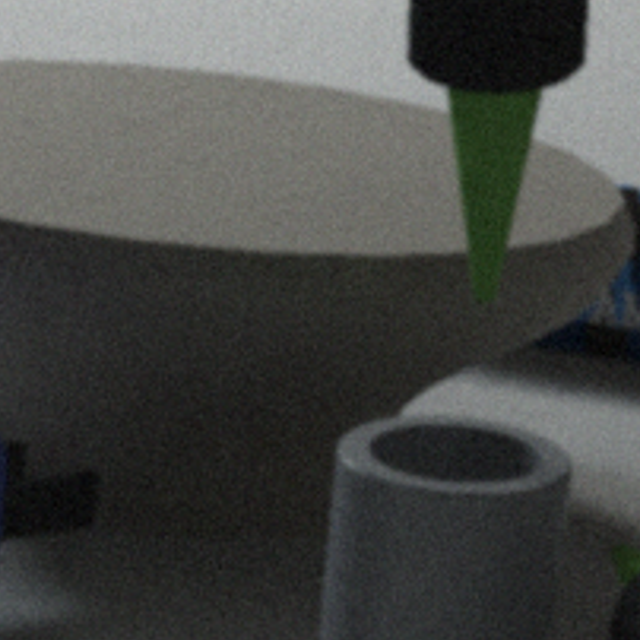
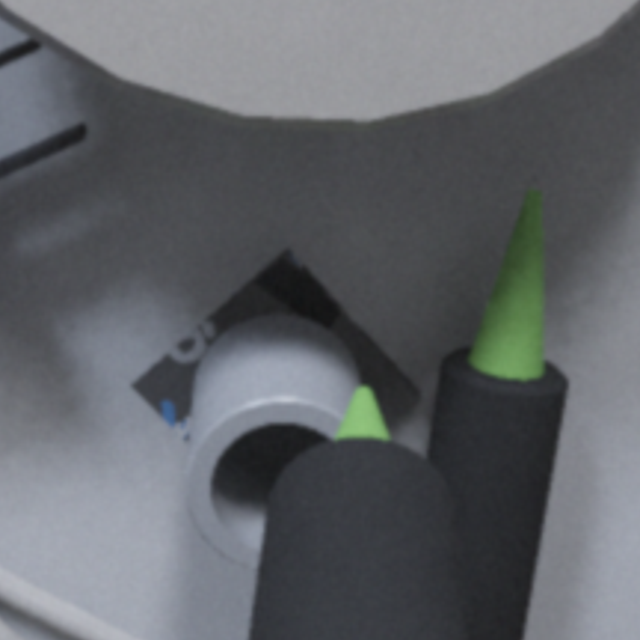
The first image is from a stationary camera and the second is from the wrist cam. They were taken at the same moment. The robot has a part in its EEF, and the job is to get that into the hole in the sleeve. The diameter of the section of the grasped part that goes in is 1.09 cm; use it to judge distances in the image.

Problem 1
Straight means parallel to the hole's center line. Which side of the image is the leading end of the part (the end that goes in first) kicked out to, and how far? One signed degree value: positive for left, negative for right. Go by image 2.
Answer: -5°
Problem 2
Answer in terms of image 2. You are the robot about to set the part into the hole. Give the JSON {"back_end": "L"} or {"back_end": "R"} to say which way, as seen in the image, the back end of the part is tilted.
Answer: {"back_end": "L"}
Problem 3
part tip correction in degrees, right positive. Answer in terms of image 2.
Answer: -5
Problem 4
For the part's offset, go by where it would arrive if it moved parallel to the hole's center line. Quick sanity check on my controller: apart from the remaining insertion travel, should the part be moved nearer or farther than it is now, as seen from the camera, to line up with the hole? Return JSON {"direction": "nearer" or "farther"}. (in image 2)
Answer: {"direction": "farther"}
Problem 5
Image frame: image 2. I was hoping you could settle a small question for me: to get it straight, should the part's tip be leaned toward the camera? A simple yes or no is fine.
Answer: No
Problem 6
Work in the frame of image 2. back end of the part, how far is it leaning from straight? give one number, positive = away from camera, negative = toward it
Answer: +2°
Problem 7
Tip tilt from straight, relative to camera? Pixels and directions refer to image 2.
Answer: 2° toward the camera.
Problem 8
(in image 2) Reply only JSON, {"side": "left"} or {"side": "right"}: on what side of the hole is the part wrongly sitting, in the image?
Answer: {"side": "right"}
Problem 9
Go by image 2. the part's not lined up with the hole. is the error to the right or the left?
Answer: to the right
